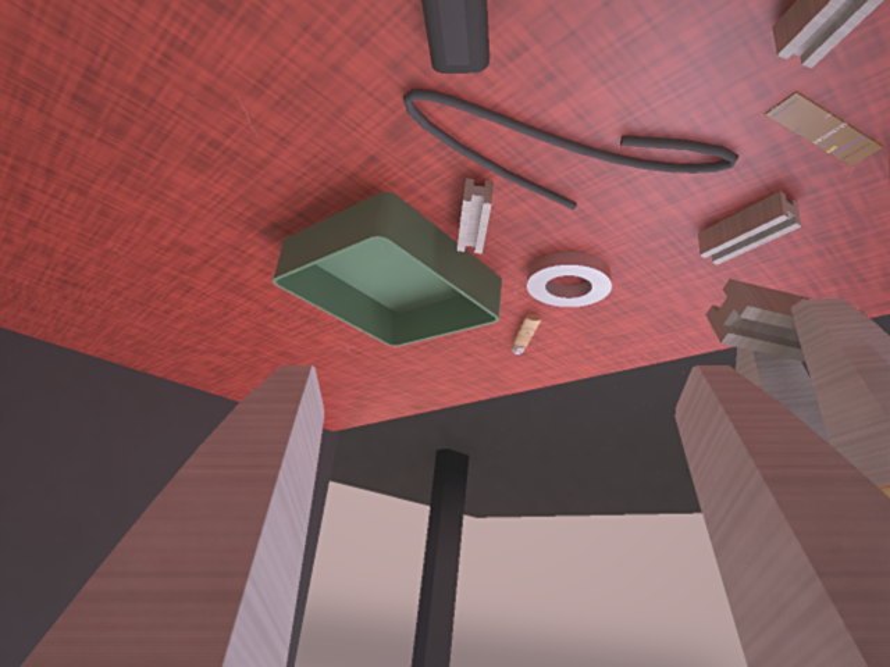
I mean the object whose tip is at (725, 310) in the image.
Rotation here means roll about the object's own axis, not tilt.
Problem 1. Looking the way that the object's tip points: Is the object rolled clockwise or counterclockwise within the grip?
Clockwise
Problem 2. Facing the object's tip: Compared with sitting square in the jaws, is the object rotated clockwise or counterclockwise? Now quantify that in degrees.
Counterclockwise, 26°
